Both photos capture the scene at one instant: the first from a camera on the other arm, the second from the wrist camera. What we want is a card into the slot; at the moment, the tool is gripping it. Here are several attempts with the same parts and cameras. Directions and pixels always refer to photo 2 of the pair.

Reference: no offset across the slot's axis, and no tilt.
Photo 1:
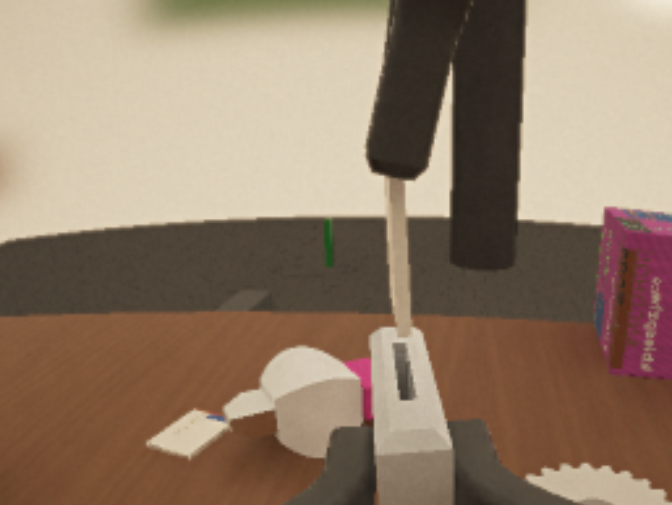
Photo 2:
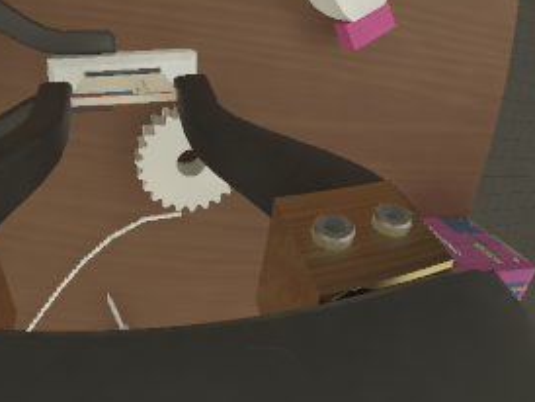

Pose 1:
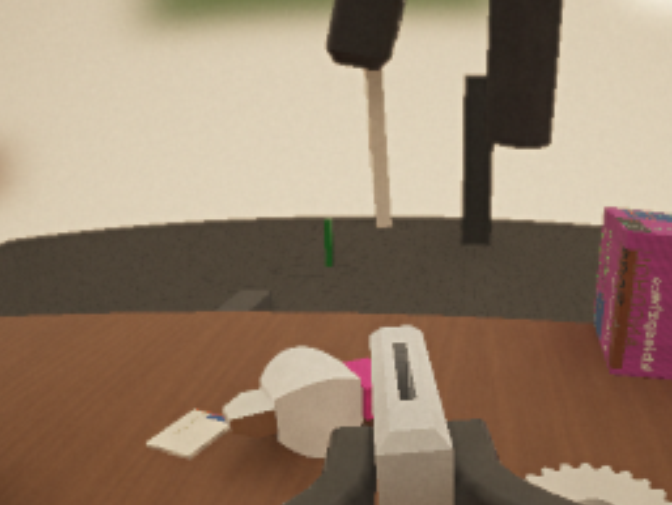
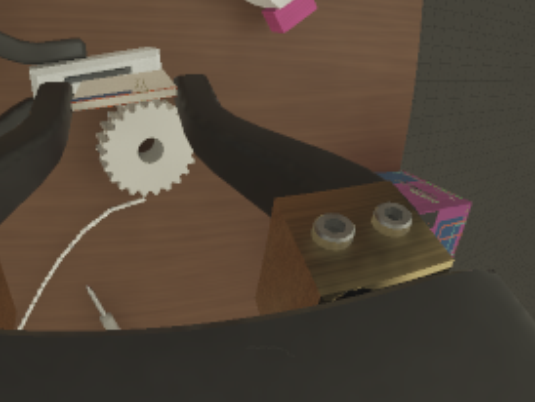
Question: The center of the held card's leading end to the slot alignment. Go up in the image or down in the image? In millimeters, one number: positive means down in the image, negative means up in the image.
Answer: 2.4
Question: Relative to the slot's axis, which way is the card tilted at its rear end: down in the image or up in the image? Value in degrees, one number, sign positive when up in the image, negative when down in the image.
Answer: -0.8
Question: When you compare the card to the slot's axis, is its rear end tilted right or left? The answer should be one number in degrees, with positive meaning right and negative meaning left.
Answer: -12.2

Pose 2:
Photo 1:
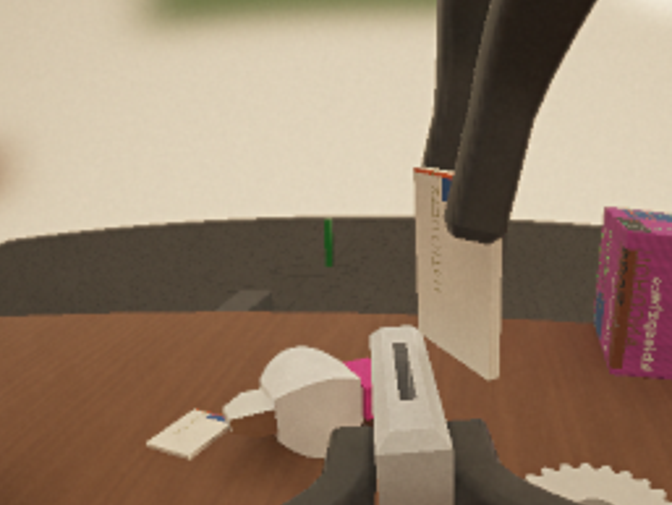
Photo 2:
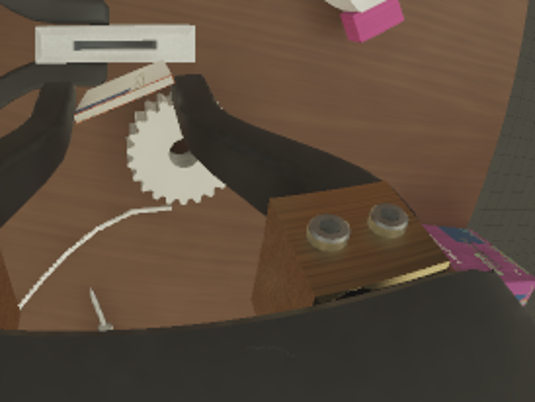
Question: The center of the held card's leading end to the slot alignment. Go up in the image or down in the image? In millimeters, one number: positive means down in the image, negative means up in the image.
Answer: -9.6
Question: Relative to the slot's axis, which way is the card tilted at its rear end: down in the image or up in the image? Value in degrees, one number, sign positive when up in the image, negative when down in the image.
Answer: -0.3
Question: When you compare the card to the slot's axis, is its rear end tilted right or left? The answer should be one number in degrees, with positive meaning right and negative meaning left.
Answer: -2.2
